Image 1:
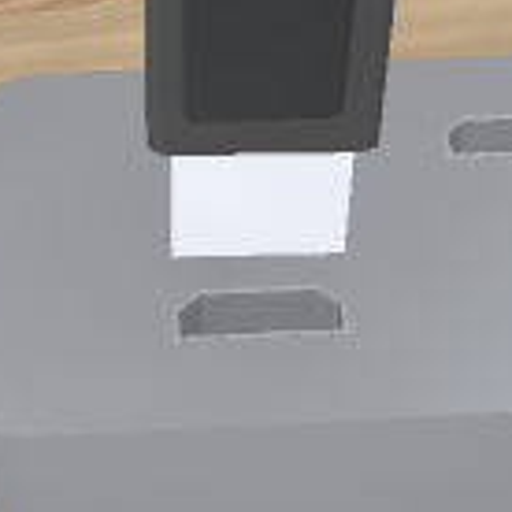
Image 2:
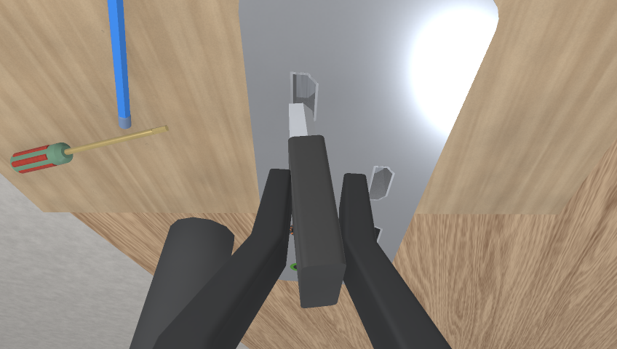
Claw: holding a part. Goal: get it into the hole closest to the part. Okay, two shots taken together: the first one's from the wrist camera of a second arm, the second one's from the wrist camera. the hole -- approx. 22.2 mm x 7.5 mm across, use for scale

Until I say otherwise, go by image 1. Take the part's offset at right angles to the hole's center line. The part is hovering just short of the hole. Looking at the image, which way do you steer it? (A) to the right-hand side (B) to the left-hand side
A
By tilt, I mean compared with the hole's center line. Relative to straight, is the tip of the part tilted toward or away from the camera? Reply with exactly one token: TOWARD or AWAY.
TOWARD
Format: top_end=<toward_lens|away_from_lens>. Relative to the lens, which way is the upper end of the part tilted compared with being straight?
top_end=away_from_lens
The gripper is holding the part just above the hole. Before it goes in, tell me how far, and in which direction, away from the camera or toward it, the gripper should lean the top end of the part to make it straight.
10 degrees, toward the camera
